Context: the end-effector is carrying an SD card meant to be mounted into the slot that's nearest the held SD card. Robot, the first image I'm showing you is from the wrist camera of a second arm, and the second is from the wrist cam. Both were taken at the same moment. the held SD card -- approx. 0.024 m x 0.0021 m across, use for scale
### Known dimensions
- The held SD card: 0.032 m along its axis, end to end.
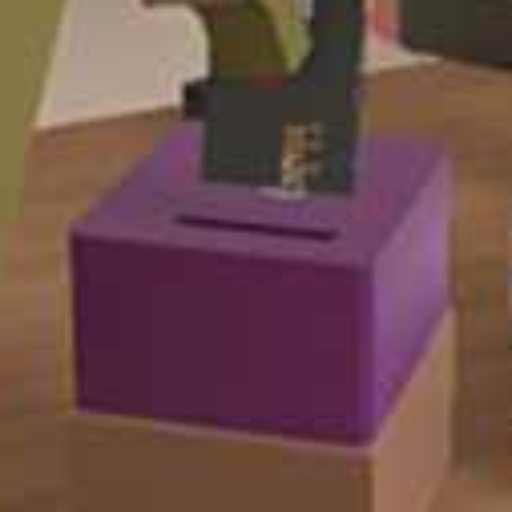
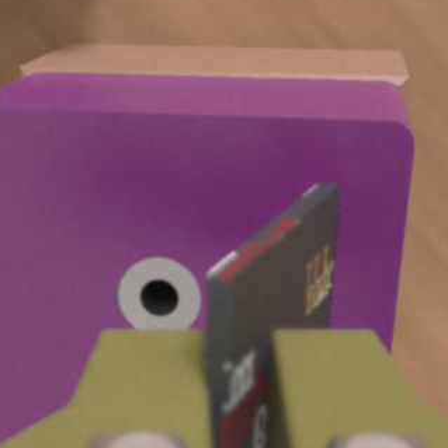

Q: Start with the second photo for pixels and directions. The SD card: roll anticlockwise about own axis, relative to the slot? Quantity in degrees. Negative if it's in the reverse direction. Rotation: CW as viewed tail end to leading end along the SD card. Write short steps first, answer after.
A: Across its leading end, its midline runs from [311, 294] to [330, 296]
Matched to the slot, that would run from [311, 294] to [330, 296]
So it's rolled about 0°
=> 0

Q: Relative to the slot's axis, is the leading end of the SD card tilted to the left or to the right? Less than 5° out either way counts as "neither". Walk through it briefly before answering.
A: Leading end at [321, 295]
30 mm back along its center line: [223, 407]
If it were straight, that would be at [309, 419]
The difference has a component of 87.2 px to the left
At about 12.36 px/mm, that's 87.2 / 12.36 = 7.1 mm
Its tail end leans asin(7.1 / 30) = 14° that way, so its leading end points to the right
=> Right

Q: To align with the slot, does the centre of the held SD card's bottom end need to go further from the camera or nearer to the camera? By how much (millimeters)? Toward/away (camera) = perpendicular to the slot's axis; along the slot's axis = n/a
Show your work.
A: The second photo: leading end at [321, 295], slot at [314, 307]
The first photo: leading end at [277, 188], slot at [253, 228]
Let g be the gap along the axis, d the offset away from the second photo's camera, and s the offset to the right in the second photo
s ≈ 0.6 mm
In the second photo it looks -1.3 mm out along the axis: 0.34 g + 0.94 d - 0.01 s = -1.3
In the first photo it looks 5.9 mm out along the axis: 0.92 g + 0.13 d - 0.37 s = 5.9
Solving: g = 7.2 mm, d = -4.0 mm
=> 4.0 mm further

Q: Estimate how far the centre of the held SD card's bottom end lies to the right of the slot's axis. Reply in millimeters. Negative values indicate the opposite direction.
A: +0.6
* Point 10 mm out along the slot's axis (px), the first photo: [253, 166]
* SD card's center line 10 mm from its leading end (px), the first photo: [281, 121]
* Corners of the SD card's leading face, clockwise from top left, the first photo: [199, 181], [204, 179], [355, 195], [352, 197]
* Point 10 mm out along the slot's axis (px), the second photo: [311, 339]
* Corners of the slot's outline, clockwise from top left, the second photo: [306, 197], [339, 198], [322, 407], [292, 405]
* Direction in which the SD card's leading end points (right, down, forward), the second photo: [0.40, -0.41, 0.82]
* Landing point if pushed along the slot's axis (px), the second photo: [323, 274]
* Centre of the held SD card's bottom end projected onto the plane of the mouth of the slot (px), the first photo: [277, 232]
